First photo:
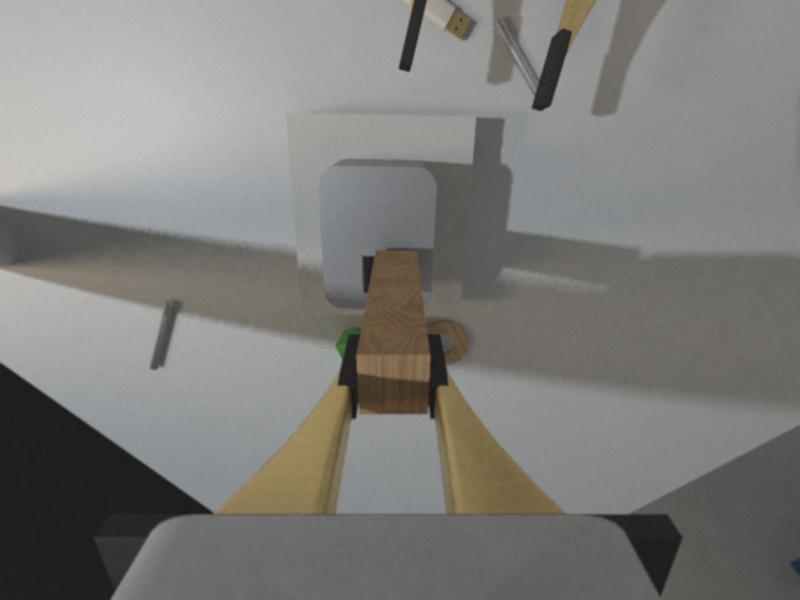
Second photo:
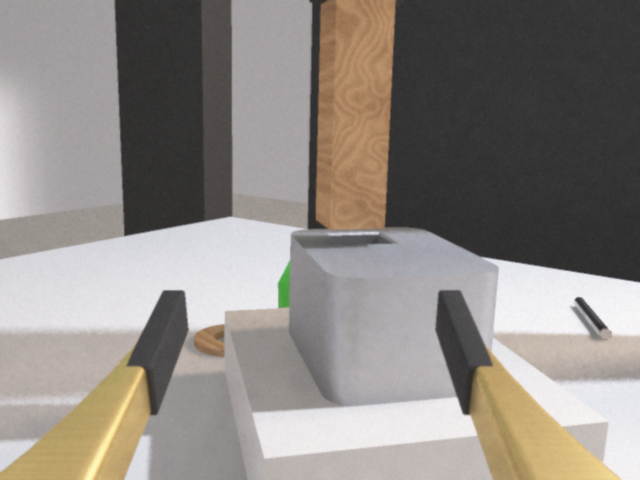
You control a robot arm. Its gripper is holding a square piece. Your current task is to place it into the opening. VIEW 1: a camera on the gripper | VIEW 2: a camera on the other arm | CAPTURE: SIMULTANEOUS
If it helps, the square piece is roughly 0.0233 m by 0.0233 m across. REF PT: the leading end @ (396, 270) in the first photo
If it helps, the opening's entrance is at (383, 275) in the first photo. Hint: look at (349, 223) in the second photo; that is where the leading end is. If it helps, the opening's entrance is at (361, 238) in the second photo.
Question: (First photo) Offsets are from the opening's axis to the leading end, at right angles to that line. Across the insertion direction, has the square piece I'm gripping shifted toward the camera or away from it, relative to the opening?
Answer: It has shifted toward the camera.

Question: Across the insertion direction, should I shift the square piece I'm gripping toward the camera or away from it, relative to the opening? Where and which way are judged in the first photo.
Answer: I should shift it away from the camera.

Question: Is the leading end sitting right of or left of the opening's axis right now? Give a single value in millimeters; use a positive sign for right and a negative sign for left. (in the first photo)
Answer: 7.5

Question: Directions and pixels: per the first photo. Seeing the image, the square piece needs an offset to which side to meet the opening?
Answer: The left
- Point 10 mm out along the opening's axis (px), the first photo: (382, 281)
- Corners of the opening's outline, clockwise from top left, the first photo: (363, 256), (403, 257), (402, 294), (364, 293)
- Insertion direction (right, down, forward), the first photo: [0.00, -0.39, 0.92]
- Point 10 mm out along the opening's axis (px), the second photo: (362, 215)
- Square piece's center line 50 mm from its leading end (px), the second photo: (353, 103)
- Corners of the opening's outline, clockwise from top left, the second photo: (328, 233), (378, 232), (396, 243), (342, 244)
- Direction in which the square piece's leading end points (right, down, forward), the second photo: [-0.03, 0.98, 0.21]
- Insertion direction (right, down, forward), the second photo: [-0.03, 0.98, 0.21]
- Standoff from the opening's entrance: 7.8 mm
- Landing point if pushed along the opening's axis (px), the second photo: (348, 241)
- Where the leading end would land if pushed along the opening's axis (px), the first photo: (396, 265)

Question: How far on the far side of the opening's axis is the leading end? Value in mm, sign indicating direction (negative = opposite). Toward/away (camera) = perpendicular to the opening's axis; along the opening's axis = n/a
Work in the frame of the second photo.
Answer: -8.6

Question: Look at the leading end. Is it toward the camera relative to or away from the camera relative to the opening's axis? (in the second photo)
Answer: Toward
